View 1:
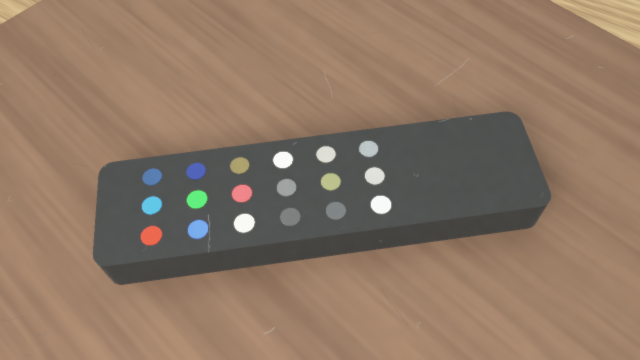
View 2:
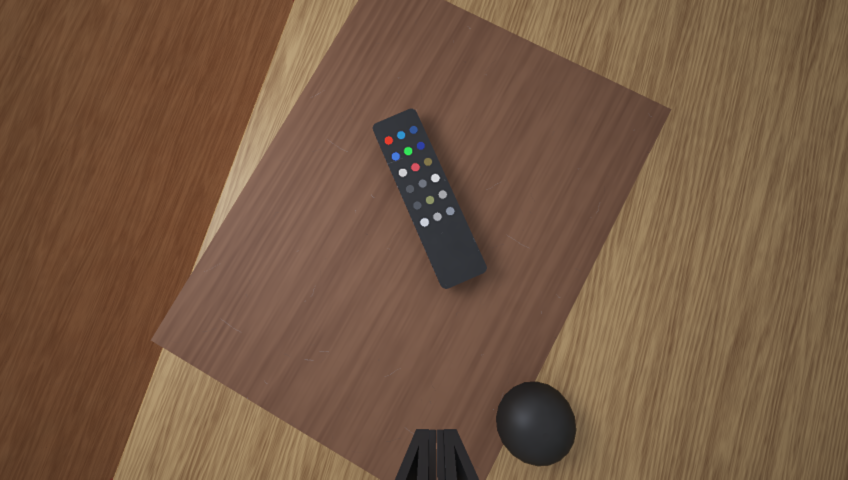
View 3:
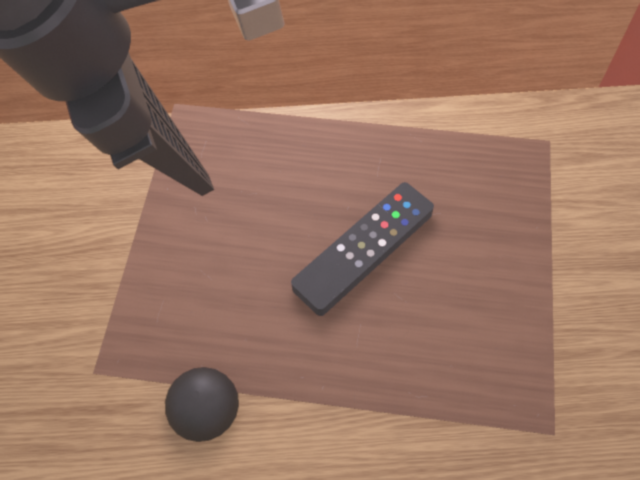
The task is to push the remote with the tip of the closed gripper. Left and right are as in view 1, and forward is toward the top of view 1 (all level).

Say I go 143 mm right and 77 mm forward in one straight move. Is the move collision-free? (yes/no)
yes
